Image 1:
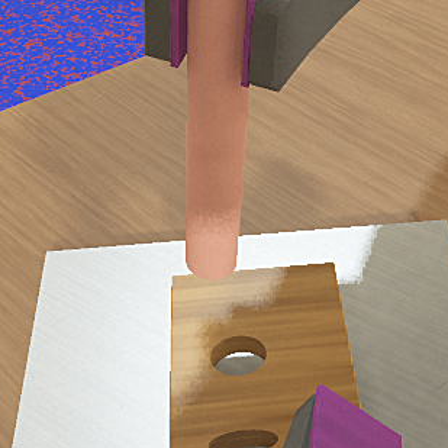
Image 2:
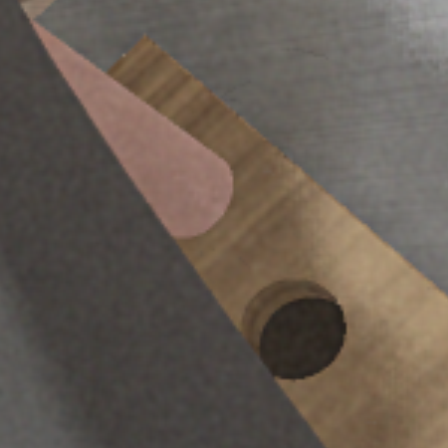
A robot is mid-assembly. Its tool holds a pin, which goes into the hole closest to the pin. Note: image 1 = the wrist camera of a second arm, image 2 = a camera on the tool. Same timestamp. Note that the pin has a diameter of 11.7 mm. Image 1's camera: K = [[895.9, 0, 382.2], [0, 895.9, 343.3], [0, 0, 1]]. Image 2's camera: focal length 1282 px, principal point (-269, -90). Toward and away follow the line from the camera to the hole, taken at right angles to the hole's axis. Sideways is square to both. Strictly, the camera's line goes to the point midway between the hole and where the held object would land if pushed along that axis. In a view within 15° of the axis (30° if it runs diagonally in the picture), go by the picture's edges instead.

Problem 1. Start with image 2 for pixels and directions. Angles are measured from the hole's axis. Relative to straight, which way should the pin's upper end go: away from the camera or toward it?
Its upper end should go toward the camera.
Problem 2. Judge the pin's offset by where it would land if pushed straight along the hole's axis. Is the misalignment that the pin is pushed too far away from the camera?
Yes
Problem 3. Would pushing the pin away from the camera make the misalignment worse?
Yes
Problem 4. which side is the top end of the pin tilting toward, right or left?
left
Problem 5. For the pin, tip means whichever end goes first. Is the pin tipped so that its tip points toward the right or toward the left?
Its tip points toward the right.
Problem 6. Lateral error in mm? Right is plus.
3 mm
